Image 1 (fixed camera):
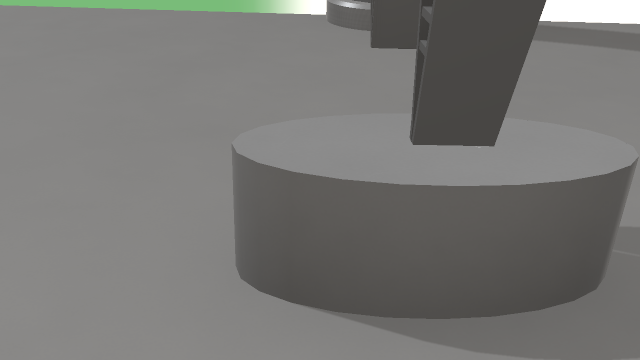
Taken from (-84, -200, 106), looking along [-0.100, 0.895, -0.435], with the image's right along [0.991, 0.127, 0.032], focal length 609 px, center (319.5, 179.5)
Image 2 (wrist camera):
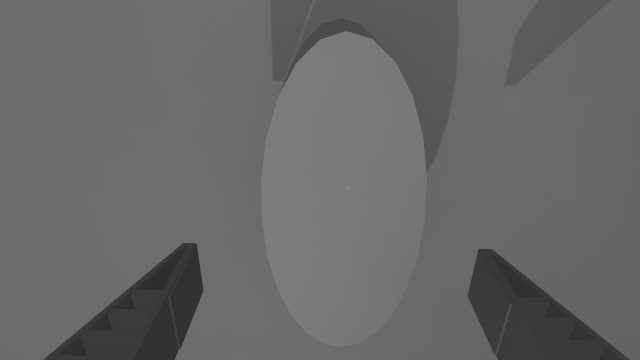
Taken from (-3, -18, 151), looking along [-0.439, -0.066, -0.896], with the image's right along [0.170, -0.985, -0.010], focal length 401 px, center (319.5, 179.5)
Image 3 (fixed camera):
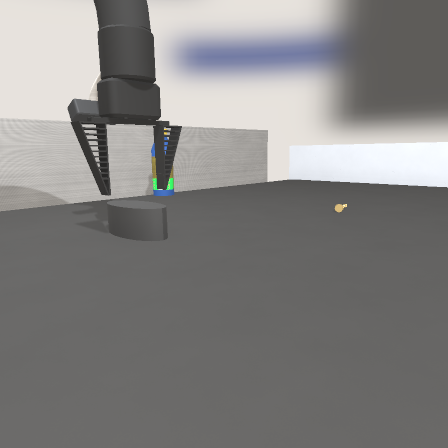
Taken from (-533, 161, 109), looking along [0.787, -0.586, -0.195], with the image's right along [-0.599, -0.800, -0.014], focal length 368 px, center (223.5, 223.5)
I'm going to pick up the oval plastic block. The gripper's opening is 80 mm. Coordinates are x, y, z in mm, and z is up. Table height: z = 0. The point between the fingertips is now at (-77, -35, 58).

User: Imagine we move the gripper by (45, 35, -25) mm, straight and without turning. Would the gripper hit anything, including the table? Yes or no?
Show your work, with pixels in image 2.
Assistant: Path of the gripper's tip: (336, 270) to (246, 79)
Height above the table: 58 mm to 33 mm
After 43 mm, a finger hits the oval plastic block at (408, 167).
Answer: Yes

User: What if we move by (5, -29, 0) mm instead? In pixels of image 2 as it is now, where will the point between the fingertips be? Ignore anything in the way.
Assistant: (436, 271)
